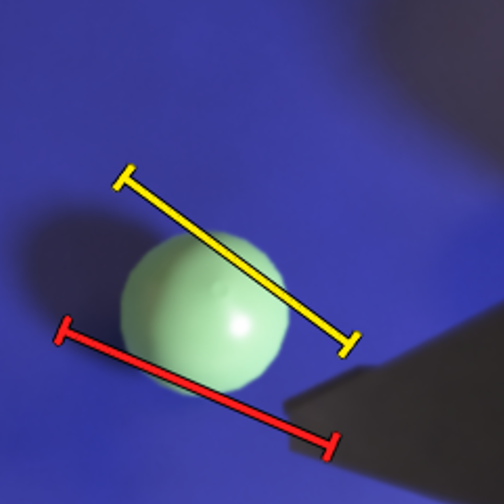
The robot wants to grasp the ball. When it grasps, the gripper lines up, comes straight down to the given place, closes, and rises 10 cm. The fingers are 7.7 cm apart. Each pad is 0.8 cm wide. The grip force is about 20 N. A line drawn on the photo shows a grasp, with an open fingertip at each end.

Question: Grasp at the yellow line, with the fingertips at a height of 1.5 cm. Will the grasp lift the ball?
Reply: No
